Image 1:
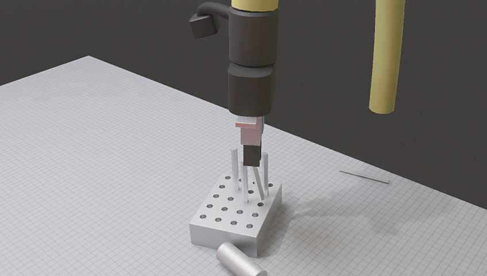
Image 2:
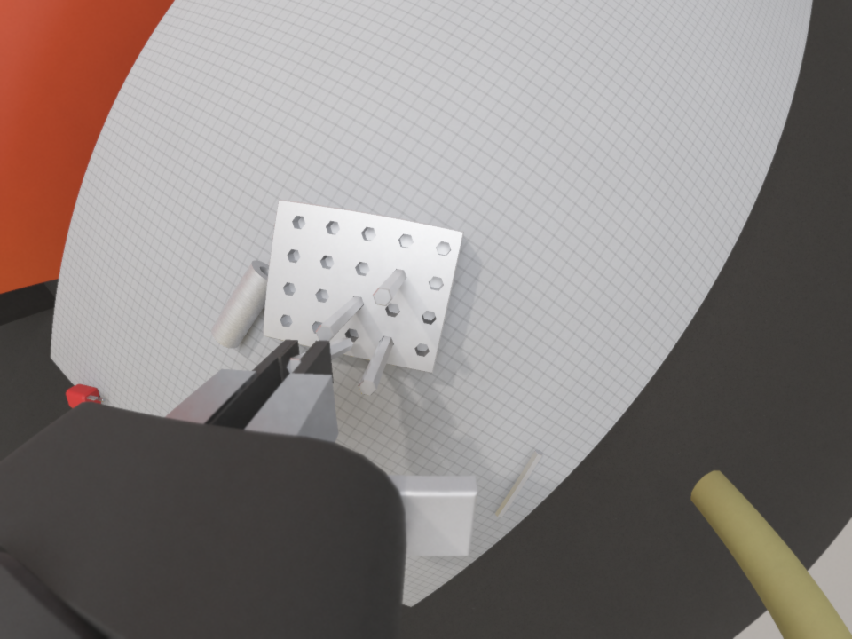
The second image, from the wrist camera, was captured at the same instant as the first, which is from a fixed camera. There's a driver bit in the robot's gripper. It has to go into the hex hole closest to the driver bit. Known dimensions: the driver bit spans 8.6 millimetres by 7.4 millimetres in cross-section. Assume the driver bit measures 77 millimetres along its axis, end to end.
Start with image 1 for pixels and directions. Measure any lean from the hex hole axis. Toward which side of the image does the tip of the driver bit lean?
Right
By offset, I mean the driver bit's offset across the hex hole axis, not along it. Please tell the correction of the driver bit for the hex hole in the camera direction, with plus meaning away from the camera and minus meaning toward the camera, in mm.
+1.2 mm
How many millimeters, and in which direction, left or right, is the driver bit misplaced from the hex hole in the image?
2.2 mm, right
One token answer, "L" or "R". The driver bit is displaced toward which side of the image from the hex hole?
R
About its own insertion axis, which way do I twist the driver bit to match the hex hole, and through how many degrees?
Clockwise, through 11 degrees.
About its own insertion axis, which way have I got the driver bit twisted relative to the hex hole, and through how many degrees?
Counterclockwise, through 11 degrees.
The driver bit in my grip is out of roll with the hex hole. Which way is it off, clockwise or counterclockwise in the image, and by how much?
Counterclockwise, by 11°.
